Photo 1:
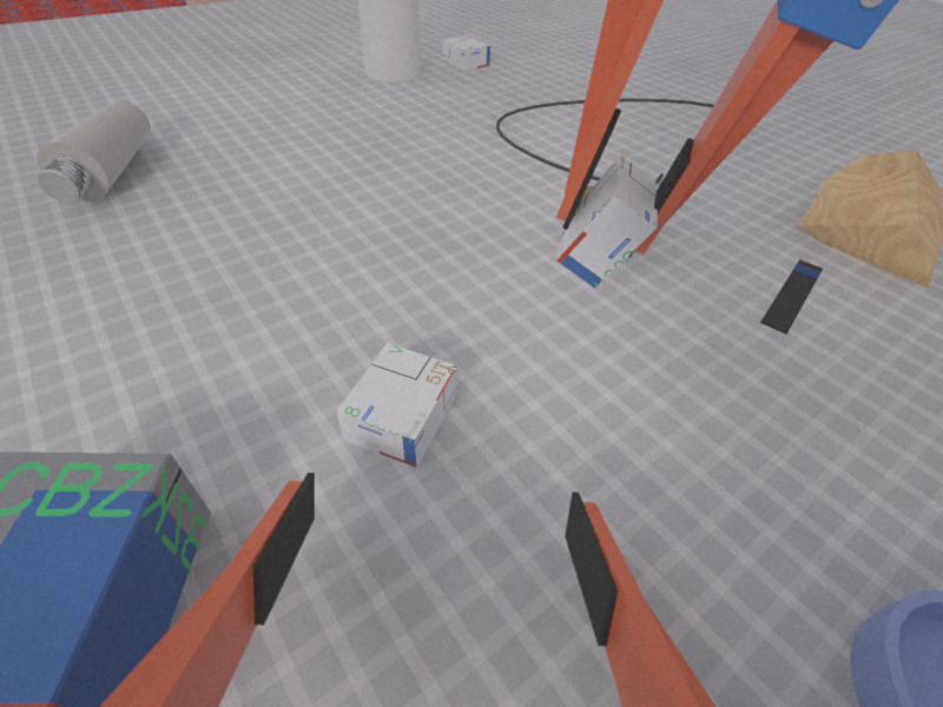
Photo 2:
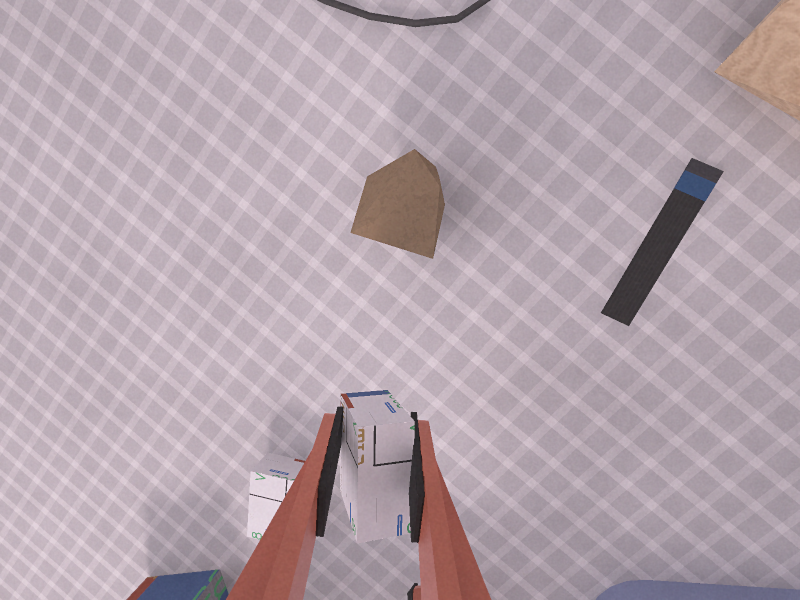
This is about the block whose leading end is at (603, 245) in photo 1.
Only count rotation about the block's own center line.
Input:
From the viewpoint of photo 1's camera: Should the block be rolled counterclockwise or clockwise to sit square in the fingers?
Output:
Counterclockwise
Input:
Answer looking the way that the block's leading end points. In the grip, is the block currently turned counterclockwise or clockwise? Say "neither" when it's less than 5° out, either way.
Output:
Counterclockwise
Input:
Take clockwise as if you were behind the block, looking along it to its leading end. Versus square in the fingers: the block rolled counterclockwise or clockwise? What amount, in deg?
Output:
Counterclockwise, 15.9°
